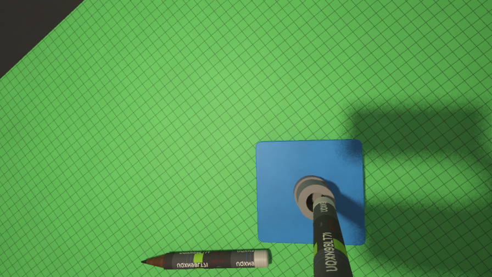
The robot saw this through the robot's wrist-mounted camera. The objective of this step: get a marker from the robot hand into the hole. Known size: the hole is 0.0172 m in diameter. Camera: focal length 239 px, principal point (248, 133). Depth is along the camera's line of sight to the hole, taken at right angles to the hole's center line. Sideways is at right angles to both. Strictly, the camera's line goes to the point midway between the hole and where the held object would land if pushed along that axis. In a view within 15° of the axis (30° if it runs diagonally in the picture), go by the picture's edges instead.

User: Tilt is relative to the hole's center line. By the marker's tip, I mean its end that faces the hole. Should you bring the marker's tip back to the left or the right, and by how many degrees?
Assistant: The left, 8°
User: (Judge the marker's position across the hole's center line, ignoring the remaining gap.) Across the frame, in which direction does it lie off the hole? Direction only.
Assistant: right
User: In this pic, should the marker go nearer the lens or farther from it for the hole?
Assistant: Nearer
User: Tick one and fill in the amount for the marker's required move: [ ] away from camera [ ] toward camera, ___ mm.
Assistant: Toward camera, 3.1 mm
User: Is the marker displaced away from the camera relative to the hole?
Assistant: Yes
